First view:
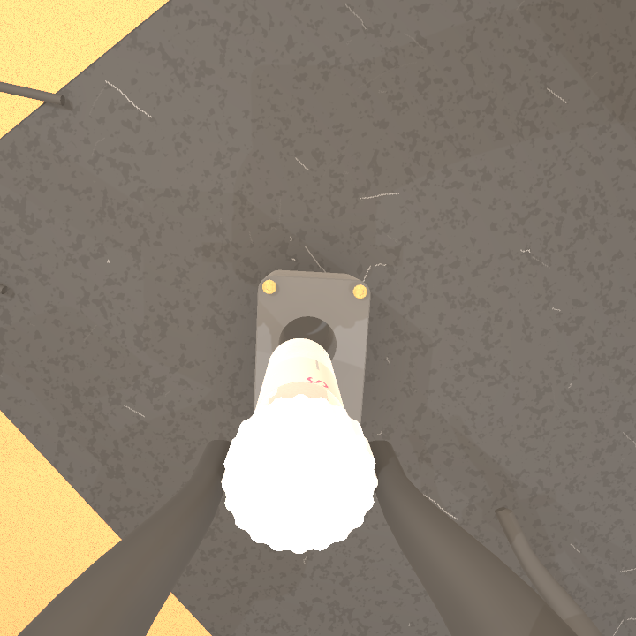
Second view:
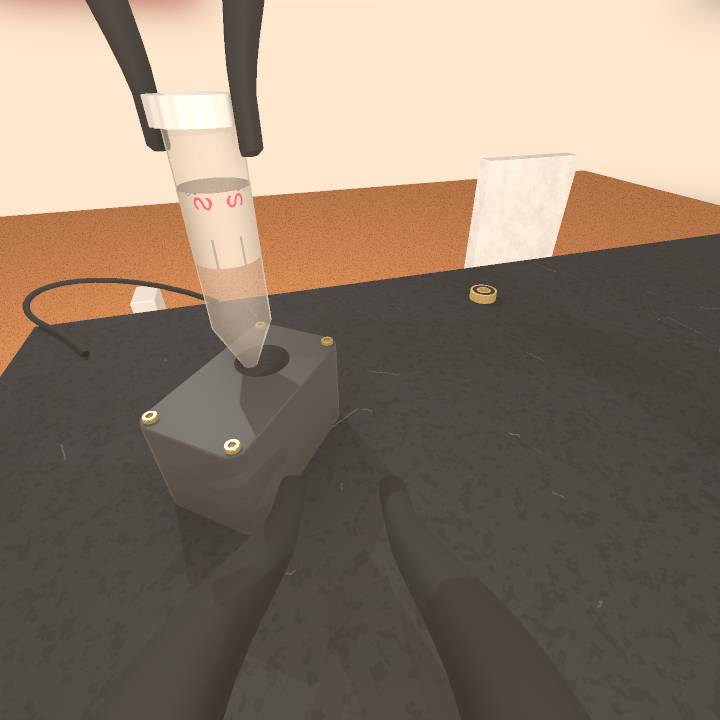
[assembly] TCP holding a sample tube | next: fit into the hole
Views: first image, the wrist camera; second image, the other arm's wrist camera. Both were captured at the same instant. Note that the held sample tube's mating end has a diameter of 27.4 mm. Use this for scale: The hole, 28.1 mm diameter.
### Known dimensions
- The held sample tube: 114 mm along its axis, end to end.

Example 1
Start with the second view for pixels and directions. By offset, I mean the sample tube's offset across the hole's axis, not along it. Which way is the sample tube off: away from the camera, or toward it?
toward
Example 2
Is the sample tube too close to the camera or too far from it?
Too close
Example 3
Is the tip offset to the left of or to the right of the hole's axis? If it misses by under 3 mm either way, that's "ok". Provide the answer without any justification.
Left
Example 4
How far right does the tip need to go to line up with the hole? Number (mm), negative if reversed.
6.0
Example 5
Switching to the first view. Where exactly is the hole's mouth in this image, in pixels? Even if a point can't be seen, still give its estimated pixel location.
(307, 345)
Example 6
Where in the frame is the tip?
(299, 355)
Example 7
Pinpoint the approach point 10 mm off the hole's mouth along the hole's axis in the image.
(308, 349)
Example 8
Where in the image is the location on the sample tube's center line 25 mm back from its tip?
(299, 369)
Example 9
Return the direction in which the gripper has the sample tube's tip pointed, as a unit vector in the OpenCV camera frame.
[-0.04, -0.16, 0.99]
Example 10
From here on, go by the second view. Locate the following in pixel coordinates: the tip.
(250, 363)
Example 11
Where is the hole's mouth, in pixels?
(262, 359)
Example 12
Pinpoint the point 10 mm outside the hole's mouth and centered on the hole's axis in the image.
(259, 343)
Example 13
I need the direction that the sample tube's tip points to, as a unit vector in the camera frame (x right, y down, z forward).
[0.01, 0.81, 0.58]
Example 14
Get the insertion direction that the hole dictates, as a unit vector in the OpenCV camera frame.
[0.01, 0.81, 0.58]
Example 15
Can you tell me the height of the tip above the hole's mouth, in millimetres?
0.2
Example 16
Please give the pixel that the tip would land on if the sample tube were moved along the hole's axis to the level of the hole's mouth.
(250, 364)
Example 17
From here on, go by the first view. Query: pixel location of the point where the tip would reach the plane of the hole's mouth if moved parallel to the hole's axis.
(299, 355)
